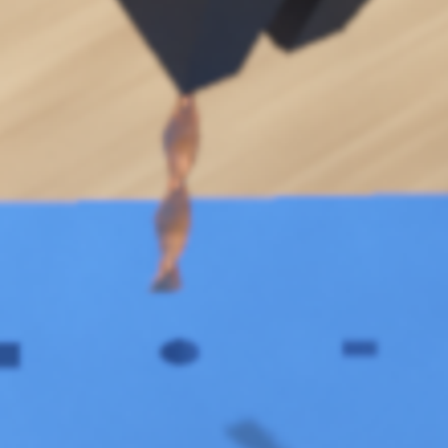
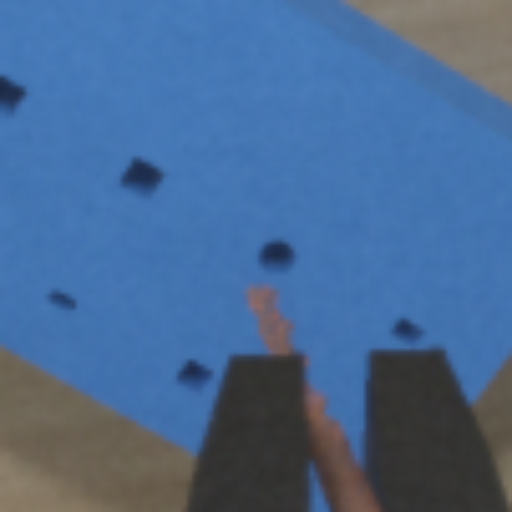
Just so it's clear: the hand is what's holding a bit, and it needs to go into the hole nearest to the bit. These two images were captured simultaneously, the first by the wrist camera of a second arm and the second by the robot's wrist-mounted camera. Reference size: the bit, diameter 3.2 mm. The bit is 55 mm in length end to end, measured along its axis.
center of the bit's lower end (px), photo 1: [165, 288]
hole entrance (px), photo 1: [179, 352]
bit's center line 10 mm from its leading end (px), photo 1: [175, 187]
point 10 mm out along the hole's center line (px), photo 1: [178, 261]
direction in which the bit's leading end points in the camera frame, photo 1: [-0.07, 0.83, 0.56]
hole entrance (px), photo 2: [277, 258]
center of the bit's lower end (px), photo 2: [261, 292]
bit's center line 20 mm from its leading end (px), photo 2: [298, 379]
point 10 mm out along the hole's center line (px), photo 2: [278, 299]
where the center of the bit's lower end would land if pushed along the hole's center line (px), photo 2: [261, 260]
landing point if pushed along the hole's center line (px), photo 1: [166, 360]
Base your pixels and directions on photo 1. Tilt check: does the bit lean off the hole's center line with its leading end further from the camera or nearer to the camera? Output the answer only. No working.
nearer
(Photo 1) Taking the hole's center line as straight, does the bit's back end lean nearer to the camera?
no
